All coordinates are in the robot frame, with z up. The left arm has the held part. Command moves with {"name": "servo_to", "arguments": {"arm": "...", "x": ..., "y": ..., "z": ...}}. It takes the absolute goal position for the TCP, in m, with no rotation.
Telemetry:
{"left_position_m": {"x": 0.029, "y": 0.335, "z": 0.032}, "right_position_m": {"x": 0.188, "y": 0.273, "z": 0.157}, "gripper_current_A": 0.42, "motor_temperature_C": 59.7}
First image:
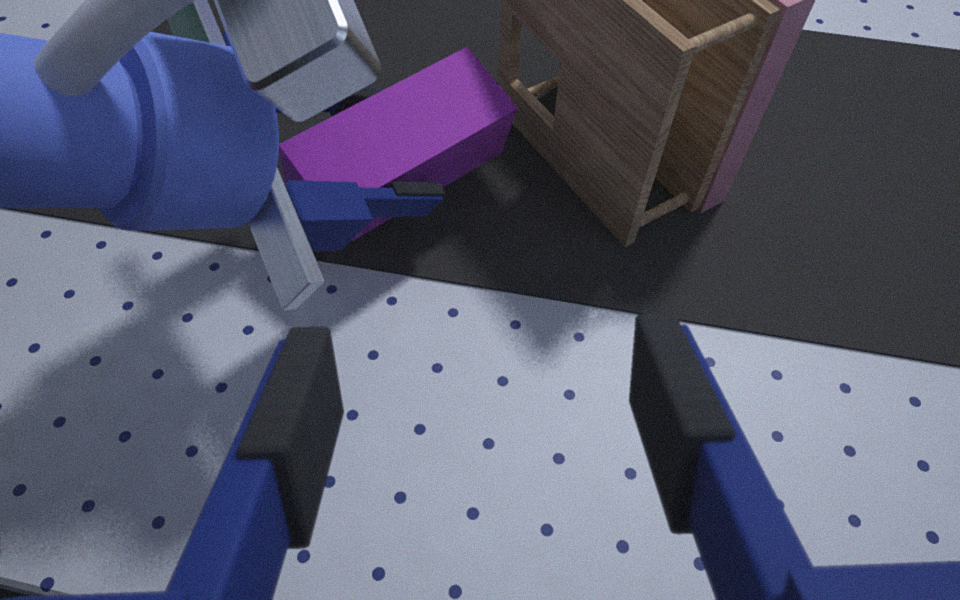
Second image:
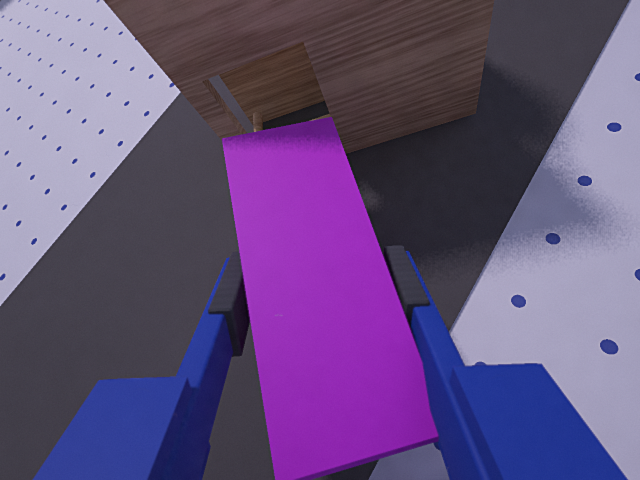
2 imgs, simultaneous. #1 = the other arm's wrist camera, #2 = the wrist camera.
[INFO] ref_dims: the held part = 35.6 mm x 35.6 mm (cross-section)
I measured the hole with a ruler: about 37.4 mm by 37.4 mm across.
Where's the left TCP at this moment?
{"x": 0.029, "y": 0.335, "z": 0.032}
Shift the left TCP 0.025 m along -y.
{"name": "servo_to", "arguments": {"arm": "left", "x": 0.029, "y": 0.310, "z": 0.032}}
